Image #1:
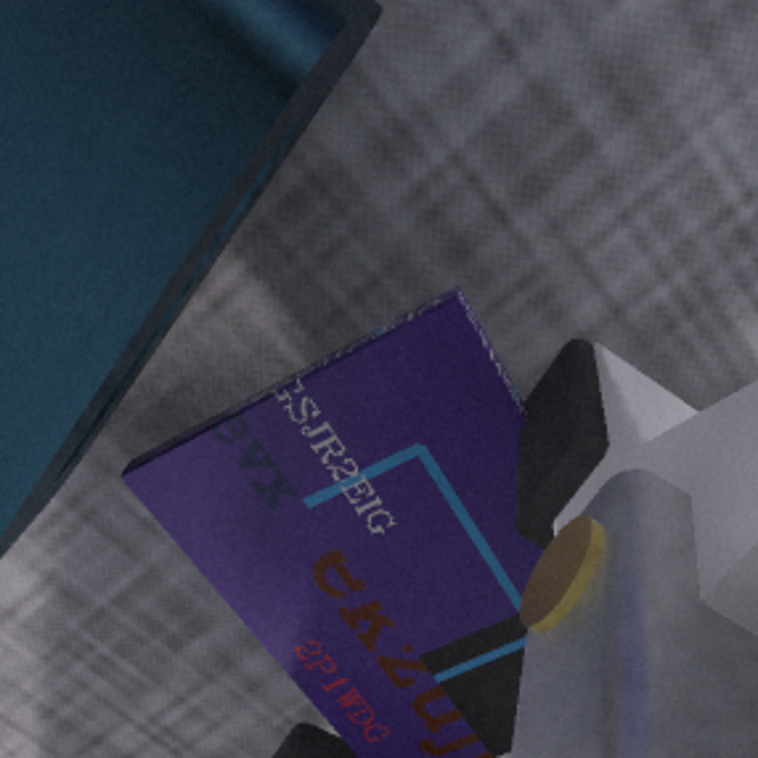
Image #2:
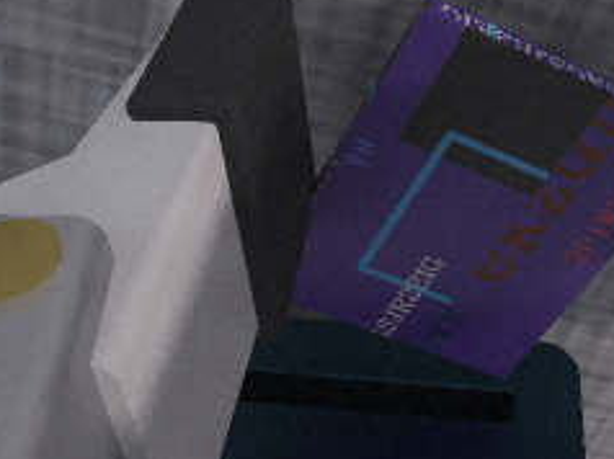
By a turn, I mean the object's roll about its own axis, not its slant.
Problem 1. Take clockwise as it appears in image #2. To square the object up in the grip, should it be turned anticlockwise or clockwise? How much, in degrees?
0 deg
